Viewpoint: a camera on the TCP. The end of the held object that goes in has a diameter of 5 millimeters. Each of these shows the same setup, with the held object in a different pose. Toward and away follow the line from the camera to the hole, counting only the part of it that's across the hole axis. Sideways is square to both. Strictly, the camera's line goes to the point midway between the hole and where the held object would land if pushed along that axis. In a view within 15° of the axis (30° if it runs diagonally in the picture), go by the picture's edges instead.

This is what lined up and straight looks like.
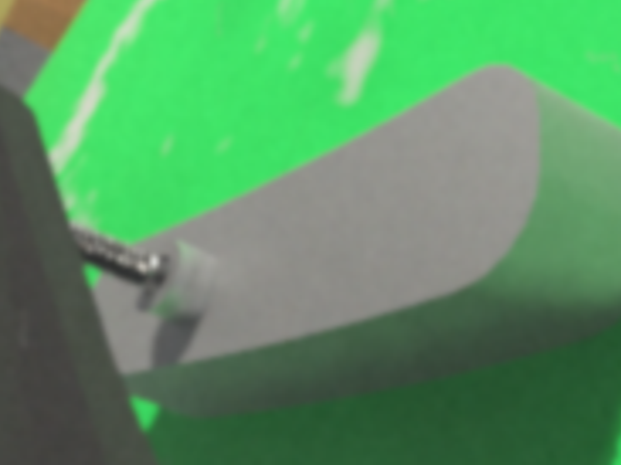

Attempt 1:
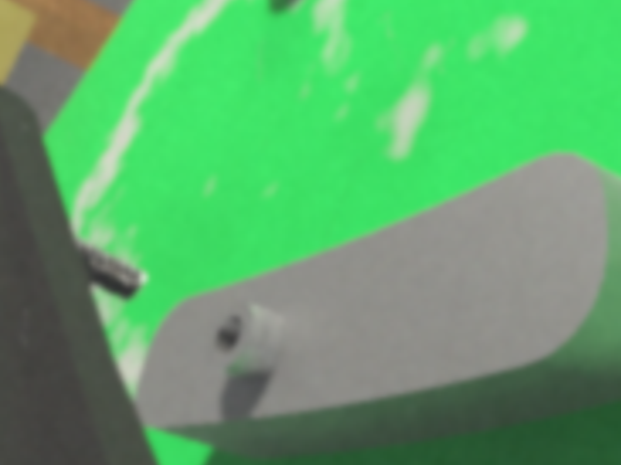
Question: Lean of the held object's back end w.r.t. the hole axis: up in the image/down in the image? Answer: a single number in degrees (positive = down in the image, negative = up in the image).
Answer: -4
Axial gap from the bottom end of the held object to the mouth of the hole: 17 mm

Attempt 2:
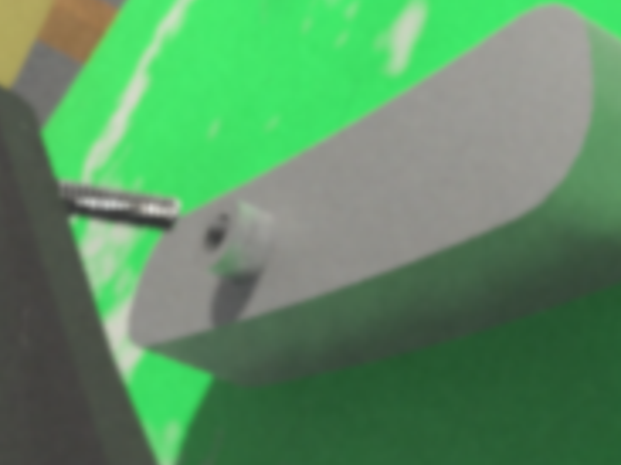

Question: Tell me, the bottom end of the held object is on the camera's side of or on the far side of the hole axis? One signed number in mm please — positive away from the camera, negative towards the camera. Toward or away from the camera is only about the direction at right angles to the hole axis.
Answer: 0

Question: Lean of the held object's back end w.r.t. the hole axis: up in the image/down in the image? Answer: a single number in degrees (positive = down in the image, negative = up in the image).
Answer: 14
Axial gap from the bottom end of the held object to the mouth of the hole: 7 mm

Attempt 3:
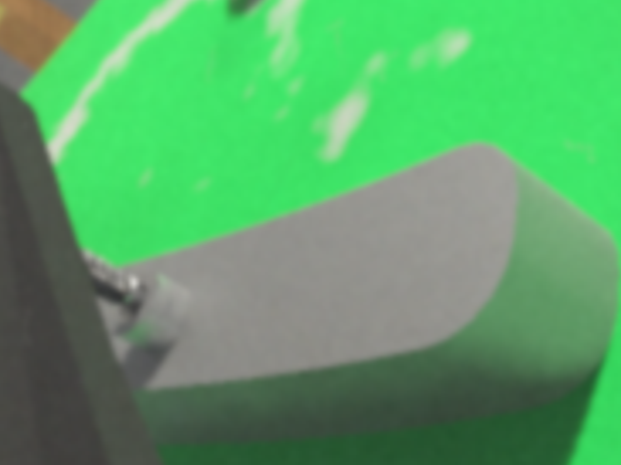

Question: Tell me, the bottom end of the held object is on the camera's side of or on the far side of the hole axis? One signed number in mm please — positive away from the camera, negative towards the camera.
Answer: -2

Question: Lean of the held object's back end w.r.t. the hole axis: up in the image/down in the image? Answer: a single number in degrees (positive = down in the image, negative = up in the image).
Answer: 0
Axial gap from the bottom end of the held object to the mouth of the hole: 3 mm

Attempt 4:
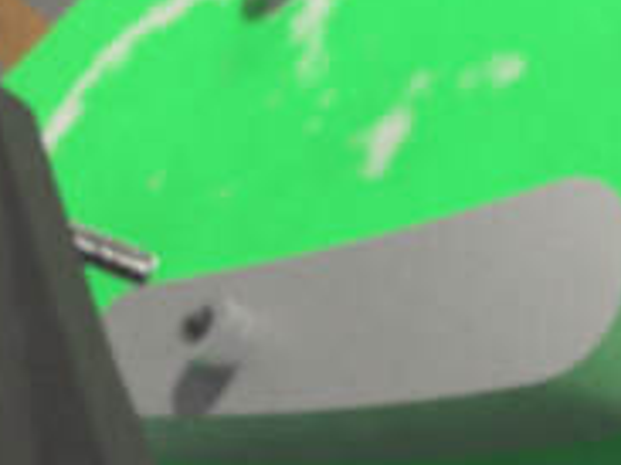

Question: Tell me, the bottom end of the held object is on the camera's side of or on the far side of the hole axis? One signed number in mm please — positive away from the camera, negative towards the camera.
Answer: 3

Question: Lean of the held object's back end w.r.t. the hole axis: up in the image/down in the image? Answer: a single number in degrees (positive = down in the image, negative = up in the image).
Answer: 10
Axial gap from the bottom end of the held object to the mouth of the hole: 10 mm

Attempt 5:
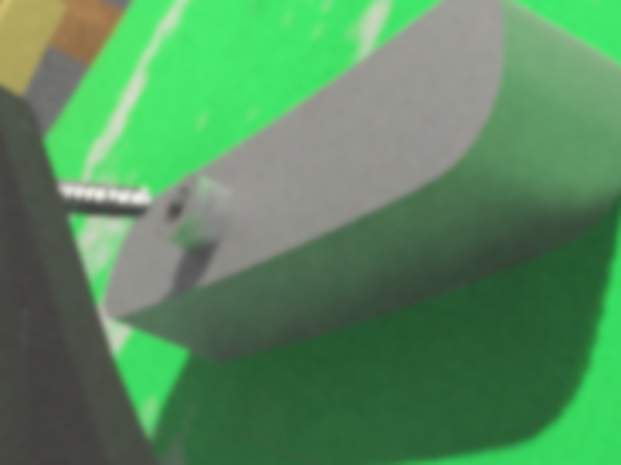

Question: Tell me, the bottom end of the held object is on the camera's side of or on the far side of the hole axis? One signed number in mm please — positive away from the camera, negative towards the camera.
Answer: 4

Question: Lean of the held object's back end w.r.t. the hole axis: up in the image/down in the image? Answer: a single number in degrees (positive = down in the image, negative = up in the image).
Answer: 14
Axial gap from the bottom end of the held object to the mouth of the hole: 4 mm

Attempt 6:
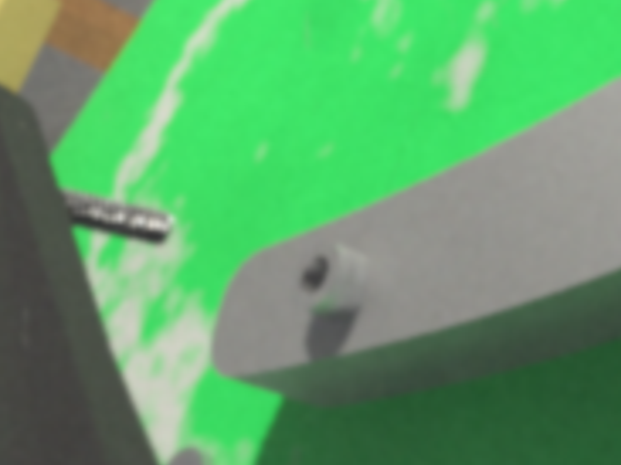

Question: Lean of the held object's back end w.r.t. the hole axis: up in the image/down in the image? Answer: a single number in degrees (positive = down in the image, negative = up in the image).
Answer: 10
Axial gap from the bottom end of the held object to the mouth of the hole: 25 mm

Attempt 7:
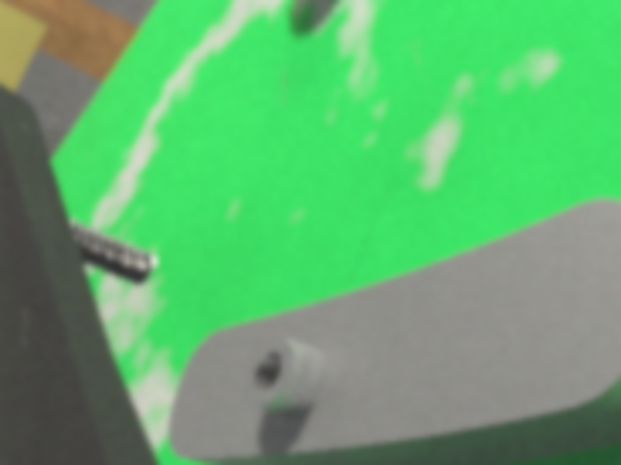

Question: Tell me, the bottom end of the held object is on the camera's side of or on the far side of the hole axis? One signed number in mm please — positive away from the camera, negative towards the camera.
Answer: 0

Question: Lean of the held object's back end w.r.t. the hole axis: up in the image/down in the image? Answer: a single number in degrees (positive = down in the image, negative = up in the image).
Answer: 0
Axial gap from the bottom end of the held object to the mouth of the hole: 24 mm
